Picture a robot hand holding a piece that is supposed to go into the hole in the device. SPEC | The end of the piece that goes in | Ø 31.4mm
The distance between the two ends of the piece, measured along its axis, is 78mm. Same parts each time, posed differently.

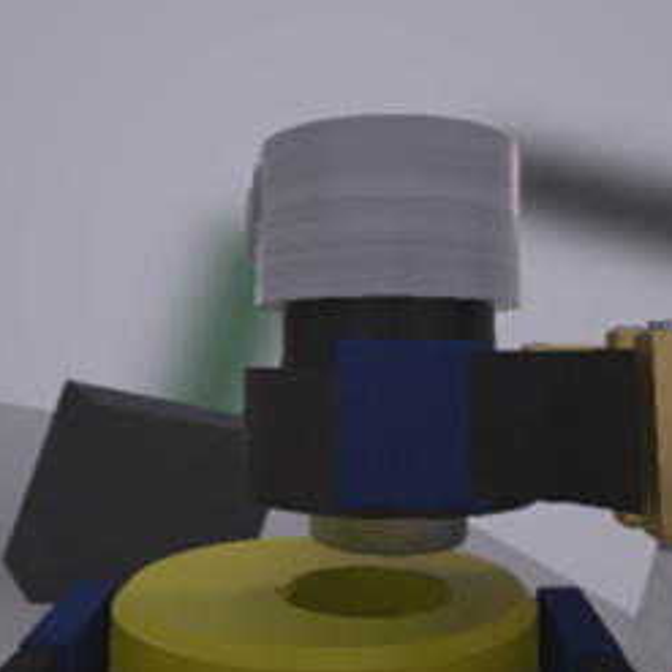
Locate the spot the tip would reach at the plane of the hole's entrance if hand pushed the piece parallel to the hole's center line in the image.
x=388, y=577

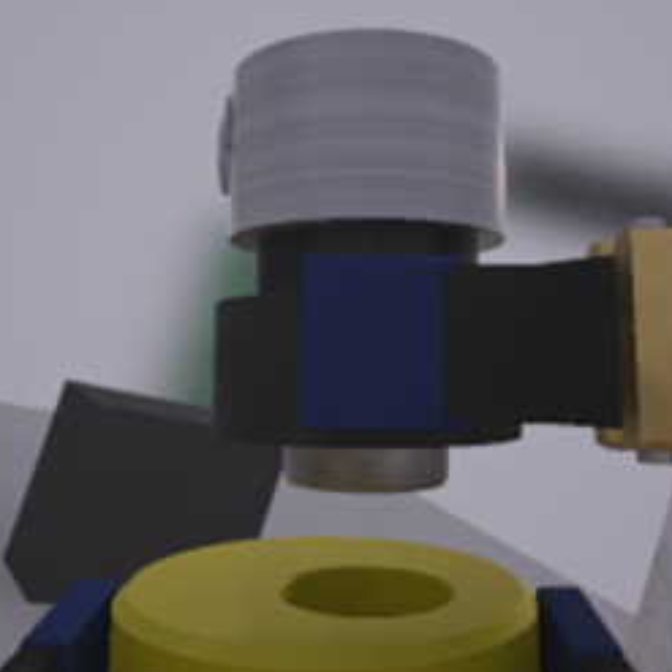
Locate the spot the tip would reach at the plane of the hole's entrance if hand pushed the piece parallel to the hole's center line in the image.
x=365, y=589

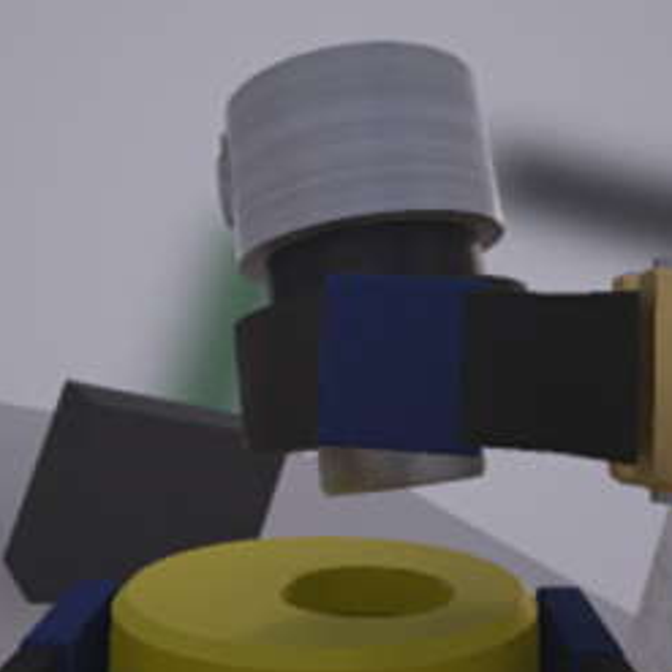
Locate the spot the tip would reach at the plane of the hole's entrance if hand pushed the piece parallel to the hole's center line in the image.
x=404, y=590

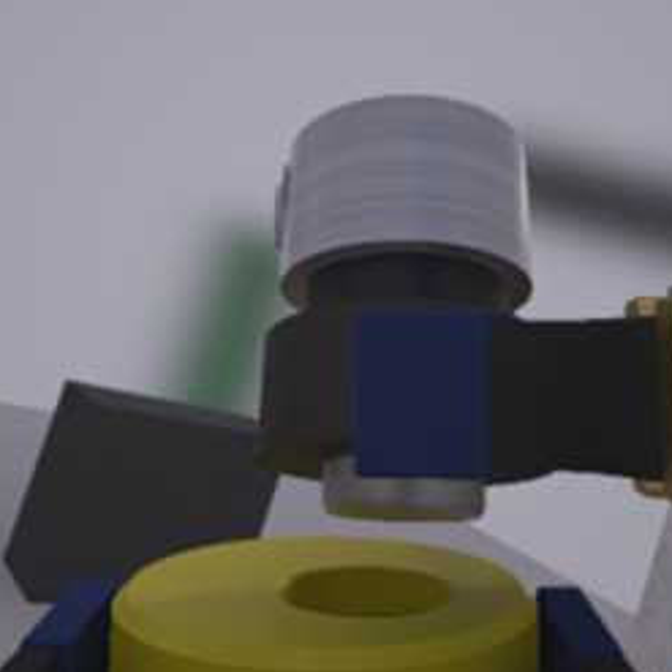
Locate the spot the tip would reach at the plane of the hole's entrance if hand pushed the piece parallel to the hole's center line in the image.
x=403, y=585

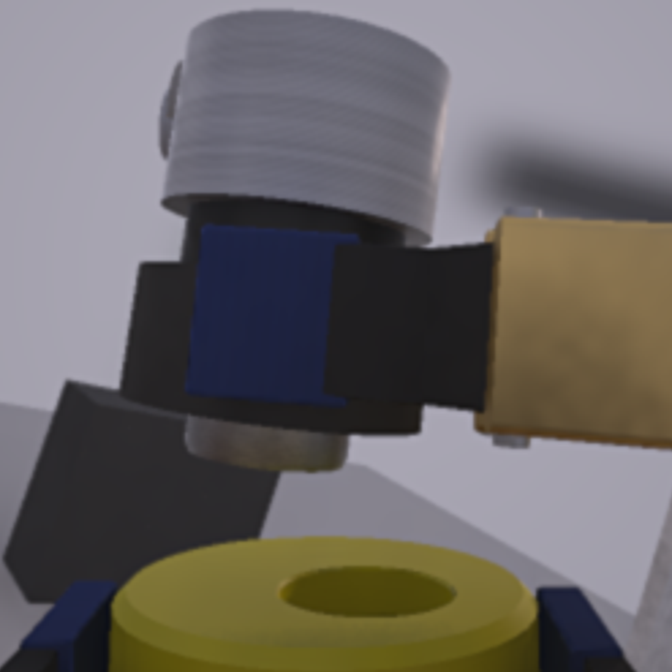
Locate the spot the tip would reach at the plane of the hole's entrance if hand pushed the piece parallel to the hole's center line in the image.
x=263, y=585
